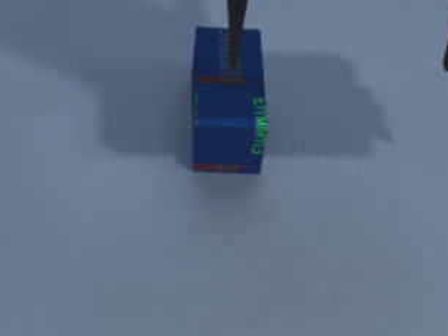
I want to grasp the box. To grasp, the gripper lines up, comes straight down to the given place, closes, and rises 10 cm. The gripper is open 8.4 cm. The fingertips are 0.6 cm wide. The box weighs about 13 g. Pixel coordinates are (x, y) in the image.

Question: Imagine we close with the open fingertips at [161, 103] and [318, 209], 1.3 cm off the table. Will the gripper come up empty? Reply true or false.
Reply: true
